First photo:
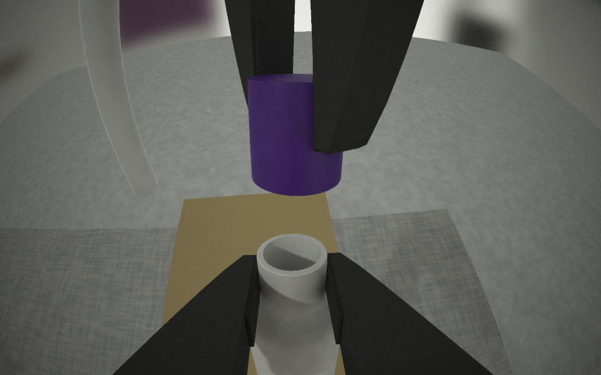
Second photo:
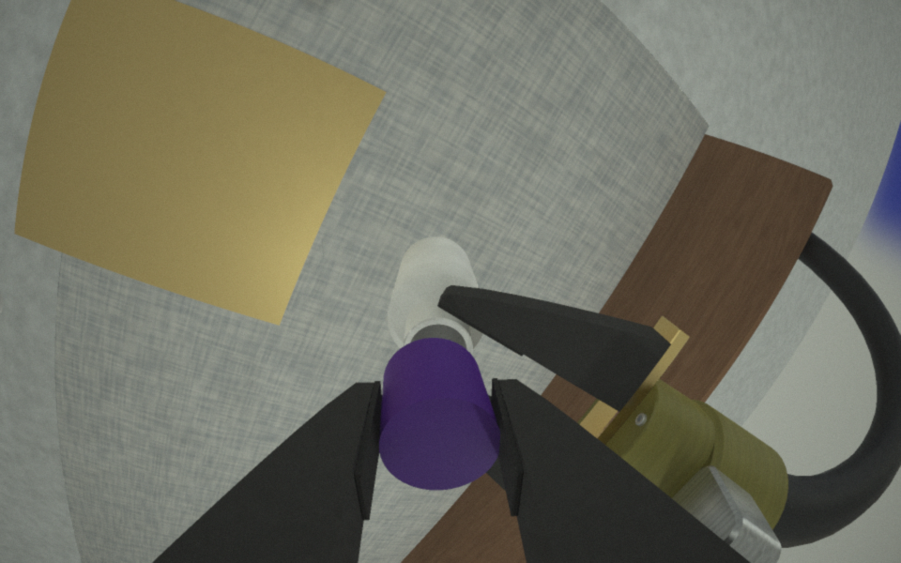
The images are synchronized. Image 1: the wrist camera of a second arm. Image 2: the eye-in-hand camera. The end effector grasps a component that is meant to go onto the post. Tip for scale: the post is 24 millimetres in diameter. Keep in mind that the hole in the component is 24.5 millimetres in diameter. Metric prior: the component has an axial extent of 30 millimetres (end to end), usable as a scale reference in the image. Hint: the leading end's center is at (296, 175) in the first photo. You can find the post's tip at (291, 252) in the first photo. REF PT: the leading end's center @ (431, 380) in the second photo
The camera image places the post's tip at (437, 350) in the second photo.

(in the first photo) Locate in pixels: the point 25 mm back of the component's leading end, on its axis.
(297, 93)
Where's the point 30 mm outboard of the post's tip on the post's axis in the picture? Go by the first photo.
(289, 168)
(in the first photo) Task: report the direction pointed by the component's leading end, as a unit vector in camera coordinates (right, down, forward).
[-0.02, 0.89, 0.46]
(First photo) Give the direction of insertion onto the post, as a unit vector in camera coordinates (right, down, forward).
[0.01, 0.92, 0.40]
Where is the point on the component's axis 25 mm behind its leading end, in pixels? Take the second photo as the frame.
(439, 435)
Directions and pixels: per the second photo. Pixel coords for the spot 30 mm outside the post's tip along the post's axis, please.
(439, 398)
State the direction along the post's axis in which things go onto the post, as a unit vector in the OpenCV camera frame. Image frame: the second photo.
[-0.04, -0.29, 0.96]
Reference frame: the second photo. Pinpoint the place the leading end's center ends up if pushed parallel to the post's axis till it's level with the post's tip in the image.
(431, 341)
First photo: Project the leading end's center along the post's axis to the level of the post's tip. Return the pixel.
(297, 245)
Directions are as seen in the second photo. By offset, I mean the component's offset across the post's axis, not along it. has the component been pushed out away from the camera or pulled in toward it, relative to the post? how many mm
pulled in toward the camera, 4 mm
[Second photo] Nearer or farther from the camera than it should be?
nearer
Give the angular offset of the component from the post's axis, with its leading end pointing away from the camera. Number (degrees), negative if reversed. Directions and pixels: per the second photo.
-1
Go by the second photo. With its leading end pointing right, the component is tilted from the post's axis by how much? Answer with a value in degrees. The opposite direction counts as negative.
-4
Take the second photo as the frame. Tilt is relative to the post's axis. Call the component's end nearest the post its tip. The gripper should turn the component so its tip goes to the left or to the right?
So the tip goes to the right.
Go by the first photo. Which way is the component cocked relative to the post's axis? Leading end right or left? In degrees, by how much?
left, 1 deg
